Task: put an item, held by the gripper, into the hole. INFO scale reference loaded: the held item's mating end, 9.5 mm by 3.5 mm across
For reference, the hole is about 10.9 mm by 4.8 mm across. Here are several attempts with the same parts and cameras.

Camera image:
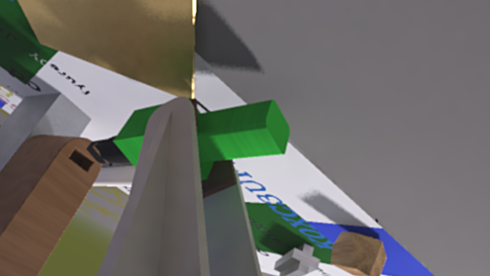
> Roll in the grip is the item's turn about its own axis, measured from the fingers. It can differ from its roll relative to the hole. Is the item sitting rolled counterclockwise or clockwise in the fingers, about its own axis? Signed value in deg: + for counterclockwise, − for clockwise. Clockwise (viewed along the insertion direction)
0
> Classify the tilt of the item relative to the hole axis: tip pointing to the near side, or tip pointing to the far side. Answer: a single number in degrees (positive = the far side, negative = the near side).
-4
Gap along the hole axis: 4.8 mm

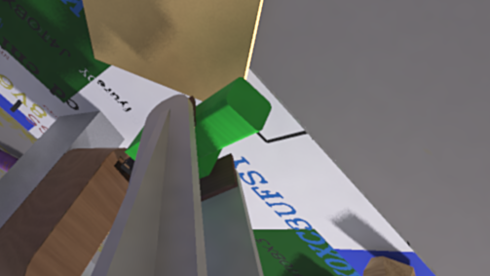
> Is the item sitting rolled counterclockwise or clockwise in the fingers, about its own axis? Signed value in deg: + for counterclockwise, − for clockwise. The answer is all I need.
0
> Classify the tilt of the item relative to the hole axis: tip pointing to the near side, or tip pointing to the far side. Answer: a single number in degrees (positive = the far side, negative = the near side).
+17
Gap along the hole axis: 1.5 mm

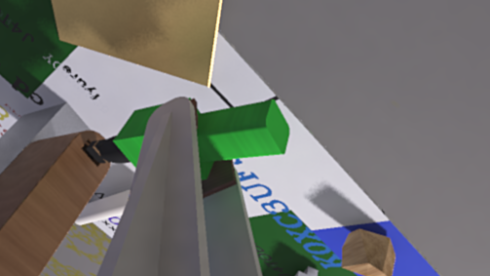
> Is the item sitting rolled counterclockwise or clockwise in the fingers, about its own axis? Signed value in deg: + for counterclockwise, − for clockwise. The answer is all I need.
0
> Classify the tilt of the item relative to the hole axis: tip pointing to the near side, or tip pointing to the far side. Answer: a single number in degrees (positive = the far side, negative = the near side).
0
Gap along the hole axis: 0.3 mm
